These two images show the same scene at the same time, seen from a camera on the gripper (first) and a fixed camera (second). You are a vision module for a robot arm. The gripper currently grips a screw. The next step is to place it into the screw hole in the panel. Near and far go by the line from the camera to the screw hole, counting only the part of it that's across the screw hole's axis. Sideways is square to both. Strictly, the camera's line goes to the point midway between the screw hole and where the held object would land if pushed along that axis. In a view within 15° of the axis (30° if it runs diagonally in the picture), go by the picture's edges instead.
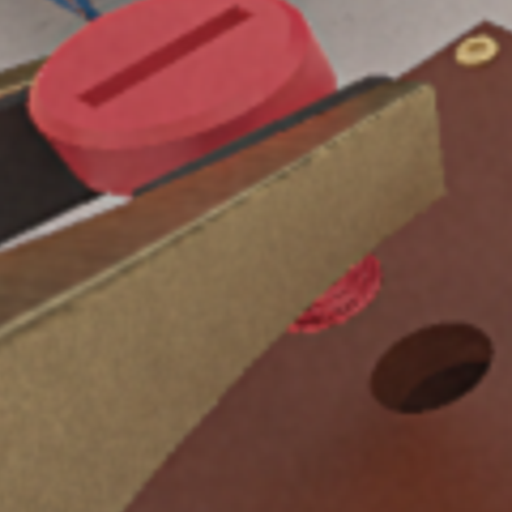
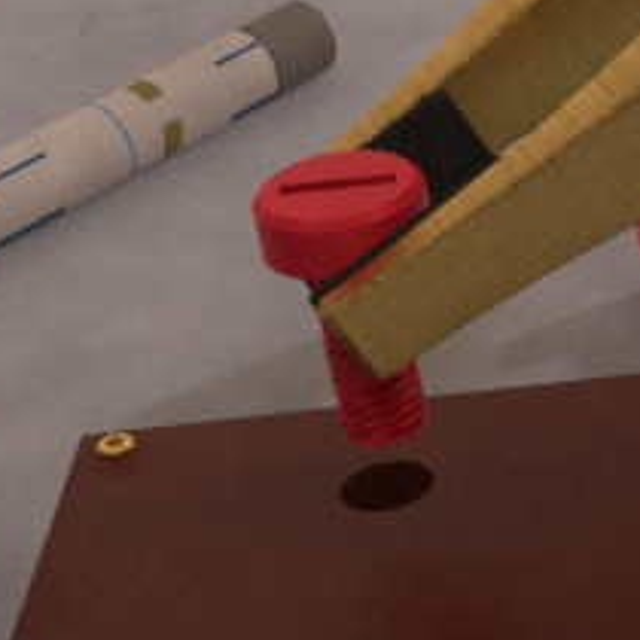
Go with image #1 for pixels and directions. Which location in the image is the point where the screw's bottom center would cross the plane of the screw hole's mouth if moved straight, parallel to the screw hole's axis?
[371, 361]
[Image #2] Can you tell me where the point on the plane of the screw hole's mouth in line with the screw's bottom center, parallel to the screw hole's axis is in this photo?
[403, 509]
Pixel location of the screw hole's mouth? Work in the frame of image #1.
[432, 366]
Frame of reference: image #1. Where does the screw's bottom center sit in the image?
[326, 292]
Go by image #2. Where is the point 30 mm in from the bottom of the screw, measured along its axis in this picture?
[339, 194]
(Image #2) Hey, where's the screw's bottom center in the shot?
[385, 425]
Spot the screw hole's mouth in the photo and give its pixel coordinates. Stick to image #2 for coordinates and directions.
[386, 486]
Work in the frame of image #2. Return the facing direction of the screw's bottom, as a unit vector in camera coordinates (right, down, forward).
[0.08, 0.87, 0.49]
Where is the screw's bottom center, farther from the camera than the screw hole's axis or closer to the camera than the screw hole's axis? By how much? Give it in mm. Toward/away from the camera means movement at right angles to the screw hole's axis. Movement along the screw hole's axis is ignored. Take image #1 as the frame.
Farther, 4 mm
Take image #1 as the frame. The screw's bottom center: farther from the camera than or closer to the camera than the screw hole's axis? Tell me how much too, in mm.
Farther, 4 mm
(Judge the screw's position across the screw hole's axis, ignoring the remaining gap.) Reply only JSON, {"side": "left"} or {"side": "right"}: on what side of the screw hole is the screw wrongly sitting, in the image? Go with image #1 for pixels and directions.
{"side": "left"}
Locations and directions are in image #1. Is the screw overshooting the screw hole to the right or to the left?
left
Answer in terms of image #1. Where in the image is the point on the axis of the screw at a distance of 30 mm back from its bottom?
[175, 66]
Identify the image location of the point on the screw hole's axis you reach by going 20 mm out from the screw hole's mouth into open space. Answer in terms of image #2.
[355, 340]
